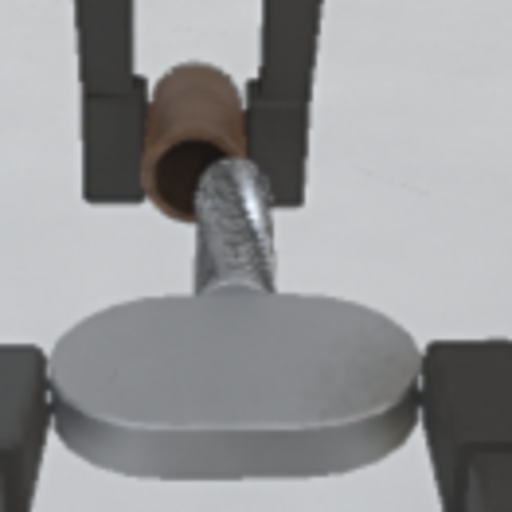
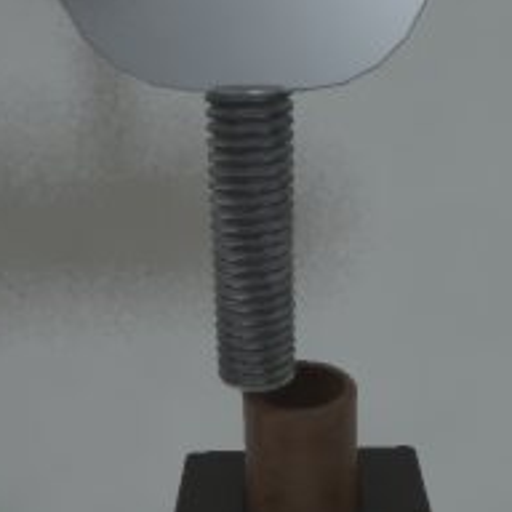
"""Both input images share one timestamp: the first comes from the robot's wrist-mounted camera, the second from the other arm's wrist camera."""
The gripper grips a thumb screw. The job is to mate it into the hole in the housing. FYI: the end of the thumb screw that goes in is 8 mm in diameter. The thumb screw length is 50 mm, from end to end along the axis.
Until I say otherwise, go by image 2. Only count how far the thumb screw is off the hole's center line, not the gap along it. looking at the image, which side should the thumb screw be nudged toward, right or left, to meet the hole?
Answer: right
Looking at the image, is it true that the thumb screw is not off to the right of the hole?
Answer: Yes
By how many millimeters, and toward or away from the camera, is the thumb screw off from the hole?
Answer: 1 mm away from the camera.
